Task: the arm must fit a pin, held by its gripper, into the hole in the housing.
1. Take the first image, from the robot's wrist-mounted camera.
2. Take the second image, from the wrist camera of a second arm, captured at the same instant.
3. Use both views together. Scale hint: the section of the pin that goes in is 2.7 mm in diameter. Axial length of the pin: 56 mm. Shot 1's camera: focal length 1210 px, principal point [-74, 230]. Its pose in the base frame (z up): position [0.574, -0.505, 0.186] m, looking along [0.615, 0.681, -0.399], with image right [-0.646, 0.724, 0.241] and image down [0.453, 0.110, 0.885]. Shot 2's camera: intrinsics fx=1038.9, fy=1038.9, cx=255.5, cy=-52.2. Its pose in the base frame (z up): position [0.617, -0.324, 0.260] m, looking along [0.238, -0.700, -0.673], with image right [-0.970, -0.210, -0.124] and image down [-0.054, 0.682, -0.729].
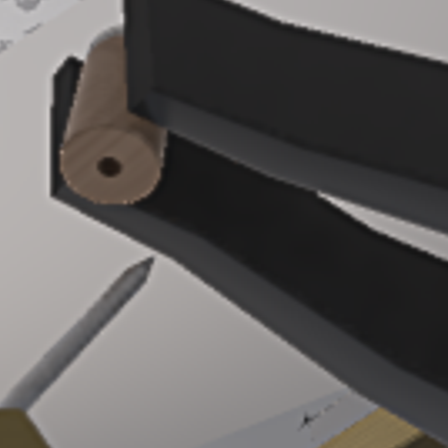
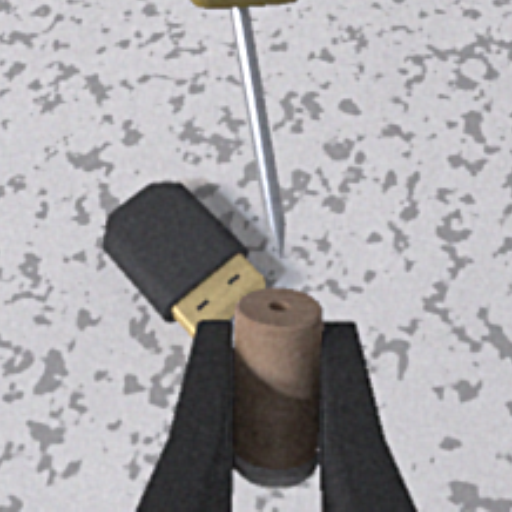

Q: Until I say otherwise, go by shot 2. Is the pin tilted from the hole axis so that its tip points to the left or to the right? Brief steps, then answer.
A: Tip at [281, 257]
30 mm back along its center line: [243, 30]
If it were straight, that would be at [287, 28]
The difference has a component of 46.4 px to the left
At about 7.66 px/mm, that's 46.4 / 7.66 = 6.1 mm
Its back end leans asin(6.1 / 30) = 12° that way, so its tip points to the right
Answer: Right
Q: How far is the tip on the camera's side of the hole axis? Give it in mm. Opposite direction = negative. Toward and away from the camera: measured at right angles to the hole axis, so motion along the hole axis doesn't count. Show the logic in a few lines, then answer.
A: Shot 2: tip at [281, 257], hole at [279, 306]
Shot 1: tip at [153, 257], hole at [109, 167]
Let g be the gap along the axis, d the offset away from shot 2's camera, and s the offset to the right in shot 2
s ≈ 0.1 mm
In shot 2 it looks 5.9 mm out along the axis: 0.9 g + 0.44 d = 5.9
In shot 1 it looks 7.0 mm across the axis (right is positive): -0.9 d + 0.44 s = 7.0
Solving: g = 10.3 mm, d = -7.7 mm
Answer: +7.7
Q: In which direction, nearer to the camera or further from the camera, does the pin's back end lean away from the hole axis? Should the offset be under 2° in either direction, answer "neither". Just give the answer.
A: Further
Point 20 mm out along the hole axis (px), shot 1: [85, 280]
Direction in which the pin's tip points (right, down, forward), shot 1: [0.61, -0.52, 0.59]
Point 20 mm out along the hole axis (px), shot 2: [283, 165]
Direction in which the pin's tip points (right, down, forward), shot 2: [0.17, 0.95, -0.25]
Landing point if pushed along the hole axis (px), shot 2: [279, 334]
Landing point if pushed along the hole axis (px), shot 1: [162, 200]
